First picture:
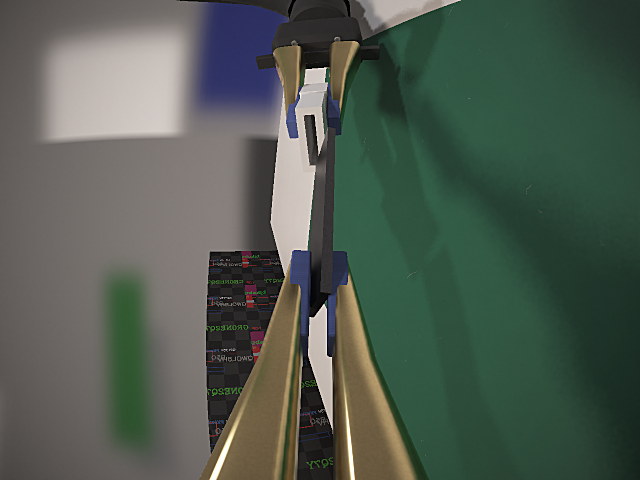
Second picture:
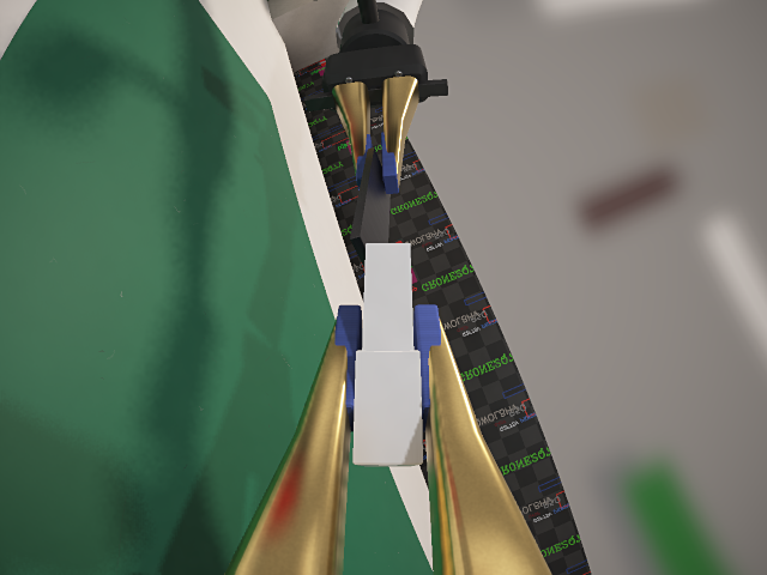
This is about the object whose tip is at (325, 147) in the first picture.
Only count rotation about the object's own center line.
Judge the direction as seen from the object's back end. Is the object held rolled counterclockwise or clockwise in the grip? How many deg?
12° clockwise
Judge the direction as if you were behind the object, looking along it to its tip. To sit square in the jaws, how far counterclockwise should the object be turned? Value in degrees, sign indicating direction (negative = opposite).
12
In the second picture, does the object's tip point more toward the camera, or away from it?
toward
